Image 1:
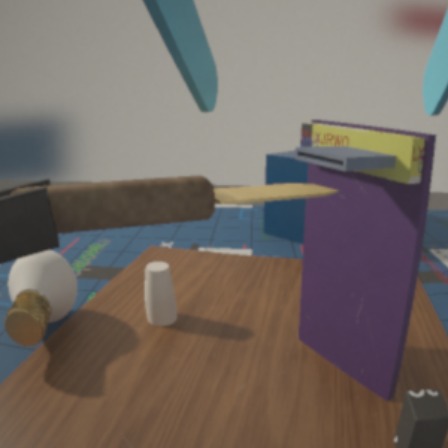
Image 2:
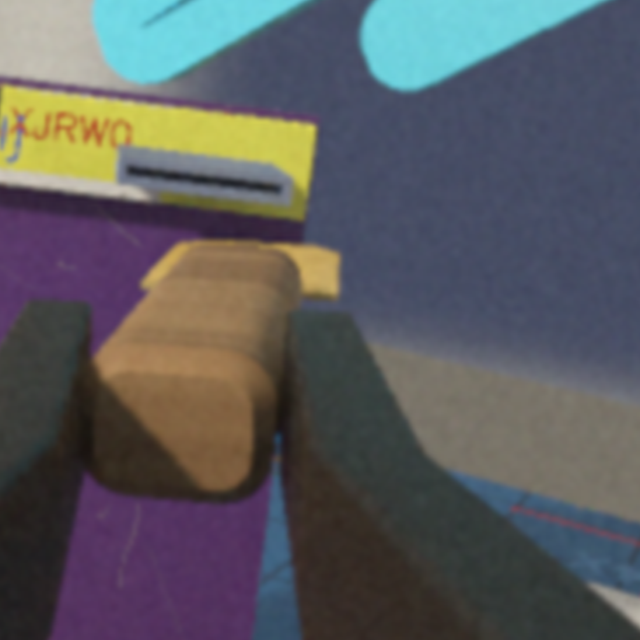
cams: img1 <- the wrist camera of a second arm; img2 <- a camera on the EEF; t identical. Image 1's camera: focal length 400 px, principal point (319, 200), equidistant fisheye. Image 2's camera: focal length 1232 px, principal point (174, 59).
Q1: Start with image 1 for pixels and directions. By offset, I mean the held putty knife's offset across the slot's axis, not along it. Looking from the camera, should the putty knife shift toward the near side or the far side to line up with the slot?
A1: Far side

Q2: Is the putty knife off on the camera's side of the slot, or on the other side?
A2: the camera's side

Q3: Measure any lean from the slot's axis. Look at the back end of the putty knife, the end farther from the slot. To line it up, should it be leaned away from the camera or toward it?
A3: Toward it

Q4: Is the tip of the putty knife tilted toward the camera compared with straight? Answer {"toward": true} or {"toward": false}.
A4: {"toward": true}

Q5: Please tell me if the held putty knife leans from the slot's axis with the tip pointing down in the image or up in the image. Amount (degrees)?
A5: 1 degree down

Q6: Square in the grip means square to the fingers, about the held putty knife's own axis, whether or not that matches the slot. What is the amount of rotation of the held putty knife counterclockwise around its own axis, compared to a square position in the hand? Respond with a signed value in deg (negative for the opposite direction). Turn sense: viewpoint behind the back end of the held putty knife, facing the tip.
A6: 0

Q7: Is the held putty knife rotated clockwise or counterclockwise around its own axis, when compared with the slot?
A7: counterclockwise

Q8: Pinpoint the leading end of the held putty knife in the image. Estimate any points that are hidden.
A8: (325, 188)

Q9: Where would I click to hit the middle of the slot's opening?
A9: (318, 158)

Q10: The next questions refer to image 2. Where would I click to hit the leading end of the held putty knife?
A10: (260, 245)

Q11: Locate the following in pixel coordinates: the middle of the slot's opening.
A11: (205, 180)

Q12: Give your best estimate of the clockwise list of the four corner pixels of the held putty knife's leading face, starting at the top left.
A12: (208, 240), (313, 247), (313, 250), (208, 243)

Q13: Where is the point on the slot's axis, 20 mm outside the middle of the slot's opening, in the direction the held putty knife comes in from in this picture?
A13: (215, 193)

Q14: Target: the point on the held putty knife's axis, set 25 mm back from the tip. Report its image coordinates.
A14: (249, 268)

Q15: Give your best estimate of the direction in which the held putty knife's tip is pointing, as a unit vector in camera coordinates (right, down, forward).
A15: [0.14, 0.00, 0.99]

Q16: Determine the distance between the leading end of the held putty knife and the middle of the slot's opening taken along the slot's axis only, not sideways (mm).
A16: 5

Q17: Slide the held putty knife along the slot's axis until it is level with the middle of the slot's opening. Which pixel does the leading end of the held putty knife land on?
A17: (257, 241)

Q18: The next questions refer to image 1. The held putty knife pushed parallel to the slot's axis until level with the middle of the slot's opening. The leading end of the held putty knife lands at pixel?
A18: (334, 186)

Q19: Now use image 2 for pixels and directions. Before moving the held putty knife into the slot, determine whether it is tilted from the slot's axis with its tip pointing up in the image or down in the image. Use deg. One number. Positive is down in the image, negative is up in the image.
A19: 0

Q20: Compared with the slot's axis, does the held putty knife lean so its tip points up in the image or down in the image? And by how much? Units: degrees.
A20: 0 degrees

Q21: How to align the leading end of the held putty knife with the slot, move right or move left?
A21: left

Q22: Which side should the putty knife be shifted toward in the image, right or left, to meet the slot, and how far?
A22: Left, 9 mm
